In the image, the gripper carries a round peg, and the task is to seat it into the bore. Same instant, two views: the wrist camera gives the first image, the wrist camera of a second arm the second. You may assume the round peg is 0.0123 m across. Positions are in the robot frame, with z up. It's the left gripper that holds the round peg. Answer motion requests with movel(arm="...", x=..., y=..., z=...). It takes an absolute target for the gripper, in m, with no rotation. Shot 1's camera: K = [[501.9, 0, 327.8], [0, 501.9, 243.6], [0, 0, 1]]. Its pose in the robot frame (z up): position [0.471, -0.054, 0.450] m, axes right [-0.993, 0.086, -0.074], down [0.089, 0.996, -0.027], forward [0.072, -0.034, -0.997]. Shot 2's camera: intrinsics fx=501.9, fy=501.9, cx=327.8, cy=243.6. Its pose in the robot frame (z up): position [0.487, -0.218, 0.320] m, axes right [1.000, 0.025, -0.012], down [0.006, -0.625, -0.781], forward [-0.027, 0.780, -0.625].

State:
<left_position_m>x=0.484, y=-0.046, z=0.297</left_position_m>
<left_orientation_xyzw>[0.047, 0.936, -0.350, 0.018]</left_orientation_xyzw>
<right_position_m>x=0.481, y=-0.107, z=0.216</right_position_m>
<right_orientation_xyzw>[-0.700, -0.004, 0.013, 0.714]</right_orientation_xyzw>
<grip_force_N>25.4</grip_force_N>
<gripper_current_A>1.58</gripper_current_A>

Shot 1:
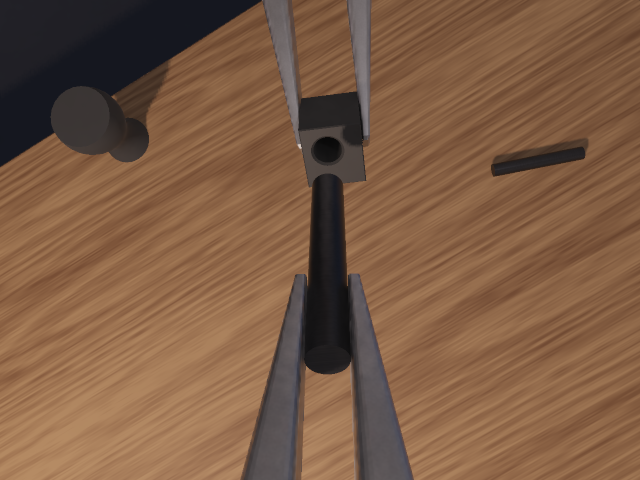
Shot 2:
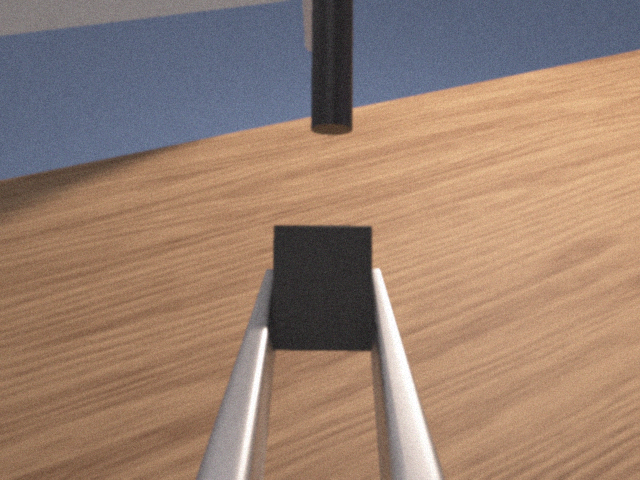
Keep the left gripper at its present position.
movel(arm="left", x=0.484, y=-0.046, z=0.297)
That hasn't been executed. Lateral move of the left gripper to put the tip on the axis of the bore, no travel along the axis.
movel(arm="left", x=0.484, y=-0.046, z=0.297)
